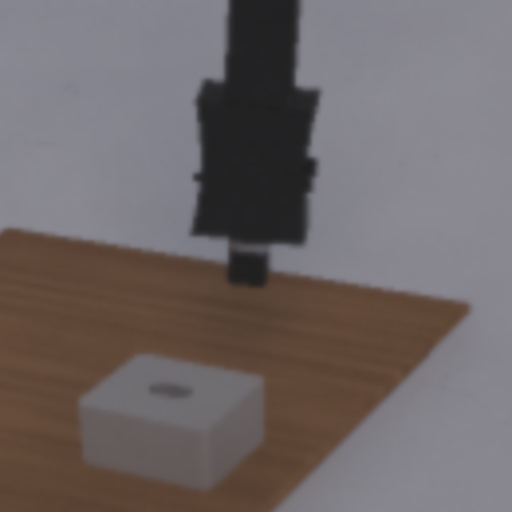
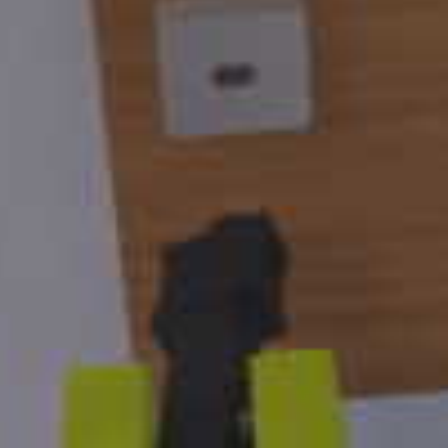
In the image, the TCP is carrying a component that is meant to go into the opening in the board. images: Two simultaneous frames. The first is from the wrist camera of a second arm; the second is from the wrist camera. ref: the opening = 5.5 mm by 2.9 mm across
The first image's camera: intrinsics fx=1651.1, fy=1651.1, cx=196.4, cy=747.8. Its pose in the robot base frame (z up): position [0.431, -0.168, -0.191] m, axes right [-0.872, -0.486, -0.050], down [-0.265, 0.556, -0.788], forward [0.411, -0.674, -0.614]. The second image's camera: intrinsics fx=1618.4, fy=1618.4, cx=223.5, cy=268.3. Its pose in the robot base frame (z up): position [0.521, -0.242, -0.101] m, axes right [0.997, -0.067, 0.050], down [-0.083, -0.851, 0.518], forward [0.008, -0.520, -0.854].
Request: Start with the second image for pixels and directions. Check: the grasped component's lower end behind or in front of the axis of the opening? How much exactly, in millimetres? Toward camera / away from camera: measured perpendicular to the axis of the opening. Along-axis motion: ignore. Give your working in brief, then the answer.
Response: The second image: tip at [228, 224], opening at [234, 76]
The first image: tip at [247, 282], opening at [171, 390]
Let g be the gap along the axis, d the offset away from the second image's camera, and s the offset to the right in the second image
s ≈ -2.8 mm
In the second image it looks 17.5 mm out along the axis: 0.42 g + 0.91 d + 0.02 s = 17.5
In the first image it looks 12.3 mm out along the axis: 0.9 g + 0.38 d + 0.21 s = 12.3
Solving: g = 7.7 mm, d = 15.8 mm
=> Behind, 15.8 mm

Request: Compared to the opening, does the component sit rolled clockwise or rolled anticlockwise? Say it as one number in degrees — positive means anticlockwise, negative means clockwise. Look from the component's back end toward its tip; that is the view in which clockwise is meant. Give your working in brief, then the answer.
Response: Across its tip, its midline runs from [209, 231] to [247, 217]
Matched to the opening, that would run from [208, 225] to [249, 223]
So it's rolled about 21° anticlockwise
=> 21

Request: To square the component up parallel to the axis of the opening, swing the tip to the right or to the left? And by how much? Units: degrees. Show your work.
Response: Tip at [228, 224]
30 mm back along its center line: [214, 368]
If it were straight, that would be at [243, 366]
The difference has a component of 29.5 px to the left
At about 9.56 px/mm, that's 29.5 / 9.56 = 3.1 mm
Its back end leans asin(3.1 / 30) = 6° that way, so its tip points to the right
=> Left, 6°

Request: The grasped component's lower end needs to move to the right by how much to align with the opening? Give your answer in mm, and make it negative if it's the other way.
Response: 2.8
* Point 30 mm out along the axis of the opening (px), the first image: [154, 134]
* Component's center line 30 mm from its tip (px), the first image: [263, 26]
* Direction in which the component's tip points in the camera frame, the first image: [-0.04, 0.76, 0.65]
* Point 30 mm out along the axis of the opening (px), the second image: [251, 196]
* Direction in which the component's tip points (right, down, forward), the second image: [0.05, -0.53, 0.85]
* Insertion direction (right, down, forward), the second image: [-0.05, -0.52, 0.85]
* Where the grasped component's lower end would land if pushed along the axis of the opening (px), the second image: [225, 194]
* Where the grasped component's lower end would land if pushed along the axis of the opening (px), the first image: [249, 341]

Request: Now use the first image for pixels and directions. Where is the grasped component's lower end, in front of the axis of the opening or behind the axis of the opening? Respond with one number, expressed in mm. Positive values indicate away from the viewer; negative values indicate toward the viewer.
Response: 12.7

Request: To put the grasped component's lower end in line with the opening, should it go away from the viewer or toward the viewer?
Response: Toward
